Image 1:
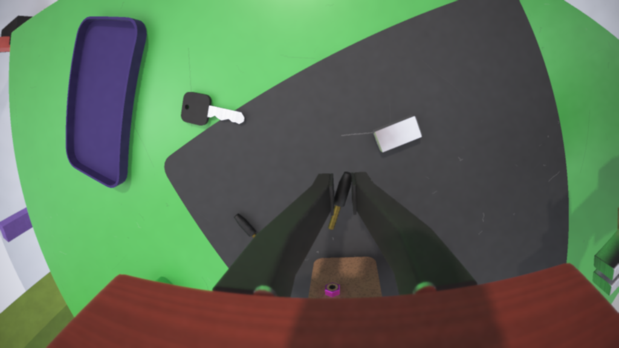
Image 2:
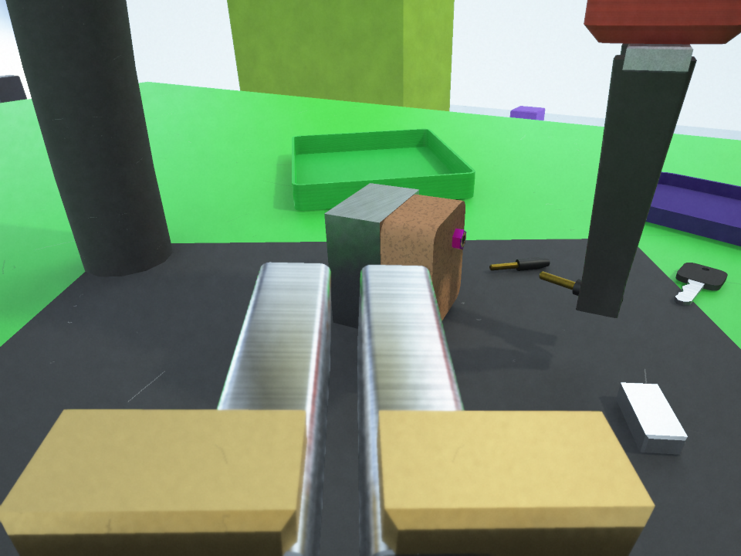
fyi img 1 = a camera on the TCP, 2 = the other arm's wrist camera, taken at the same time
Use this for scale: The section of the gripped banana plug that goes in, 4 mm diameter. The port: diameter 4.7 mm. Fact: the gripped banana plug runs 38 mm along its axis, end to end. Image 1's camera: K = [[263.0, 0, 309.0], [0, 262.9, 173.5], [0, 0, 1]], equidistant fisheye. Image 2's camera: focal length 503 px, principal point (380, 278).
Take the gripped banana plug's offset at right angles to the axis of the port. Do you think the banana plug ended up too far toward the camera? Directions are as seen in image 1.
No

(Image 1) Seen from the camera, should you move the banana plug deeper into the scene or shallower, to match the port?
Shallower

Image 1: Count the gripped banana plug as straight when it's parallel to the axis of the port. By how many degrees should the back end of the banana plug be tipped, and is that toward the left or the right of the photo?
18°, toward the left.

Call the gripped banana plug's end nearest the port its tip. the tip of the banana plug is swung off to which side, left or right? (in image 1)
left

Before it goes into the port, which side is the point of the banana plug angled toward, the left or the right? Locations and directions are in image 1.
It's angled toward the left.
